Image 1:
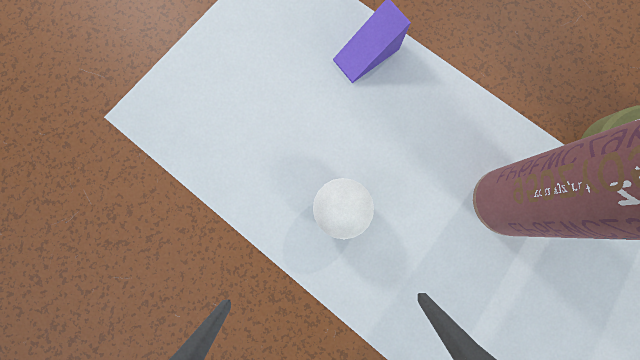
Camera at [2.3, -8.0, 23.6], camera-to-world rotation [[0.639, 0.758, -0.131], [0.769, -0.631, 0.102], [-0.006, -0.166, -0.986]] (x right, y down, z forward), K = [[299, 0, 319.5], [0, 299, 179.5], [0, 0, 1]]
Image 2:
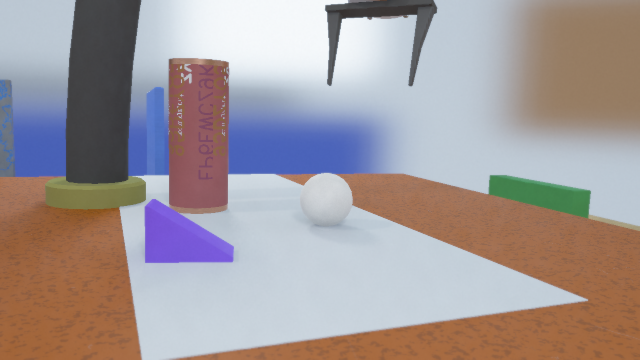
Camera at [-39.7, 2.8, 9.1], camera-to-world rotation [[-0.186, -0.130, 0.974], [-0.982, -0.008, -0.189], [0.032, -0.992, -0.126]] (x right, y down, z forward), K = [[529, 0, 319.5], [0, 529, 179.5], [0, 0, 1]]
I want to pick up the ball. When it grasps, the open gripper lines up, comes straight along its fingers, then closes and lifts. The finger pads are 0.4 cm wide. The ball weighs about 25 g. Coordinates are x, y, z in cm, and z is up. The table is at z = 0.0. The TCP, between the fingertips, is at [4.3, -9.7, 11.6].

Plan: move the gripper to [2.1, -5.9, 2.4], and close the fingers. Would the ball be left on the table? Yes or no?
No

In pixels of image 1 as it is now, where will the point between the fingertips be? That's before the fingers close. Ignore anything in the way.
[344, 208]

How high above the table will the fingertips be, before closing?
2.4 cm

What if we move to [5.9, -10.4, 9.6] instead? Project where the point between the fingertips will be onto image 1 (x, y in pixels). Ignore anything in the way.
[333, 330]
